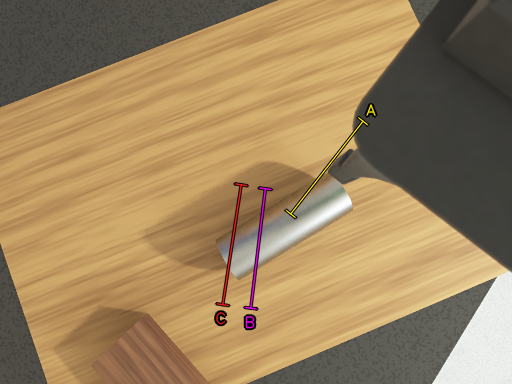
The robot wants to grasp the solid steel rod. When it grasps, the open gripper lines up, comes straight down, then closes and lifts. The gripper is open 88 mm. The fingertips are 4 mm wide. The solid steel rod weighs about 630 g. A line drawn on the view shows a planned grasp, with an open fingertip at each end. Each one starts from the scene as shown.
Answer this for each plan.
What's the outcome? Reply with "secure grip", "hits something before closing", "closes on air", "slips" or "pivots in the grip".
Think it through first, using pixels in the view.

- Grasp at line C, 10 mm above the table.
Open fingertips: [222, 304] and [241, 184]
Way in: clear.
The fingers overlap it by 24 mm from their tips.
They meet a corner or a slope.
That's too steep for friction to hold.
Answer: slips

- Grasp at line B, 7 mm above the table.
Open fingertips: [250, 308] and [265, 188]
Way in: clear.
The fingers overlap it by 26 mm from their tips.
Width at the pads: 47 mm
Once gripped, the pads press on it about 25° from head-on.
Weight: about 630 g
Center of mass: [283, 225], 21 mm horizontally from the middle of where it's gripped
That's more twist than the pads can resist.
Answer: pivots in the grip
